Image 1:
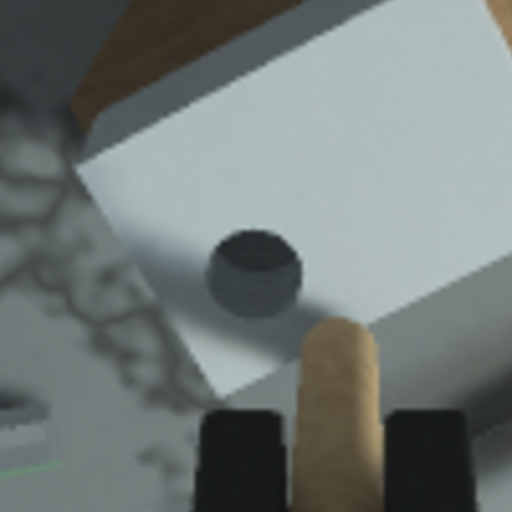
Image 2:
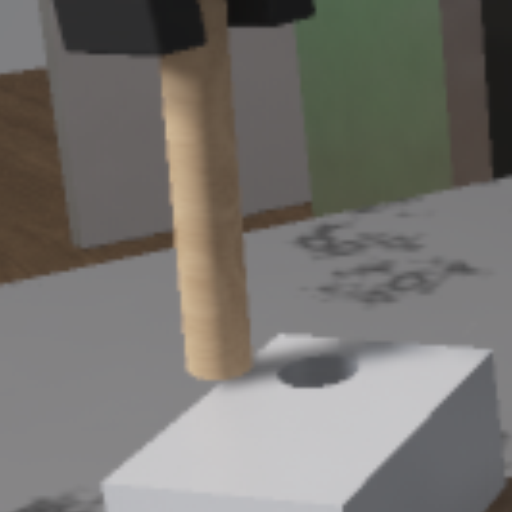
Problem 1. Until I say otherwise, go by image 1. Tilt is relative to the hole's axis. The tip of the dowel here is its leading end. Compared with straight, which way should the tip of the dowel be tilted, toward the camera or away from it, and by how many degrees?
Toward the camera, 6.6°

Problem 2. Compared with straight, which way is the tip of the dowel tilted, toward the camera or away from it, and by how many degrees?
Away from the camera, 6.6°

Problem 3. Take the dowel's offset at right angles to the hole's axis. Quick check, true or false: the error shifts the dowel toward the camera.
False

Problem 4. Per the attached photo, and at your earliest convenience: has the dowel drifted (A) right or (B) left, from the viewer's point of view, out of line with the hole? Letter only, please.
A
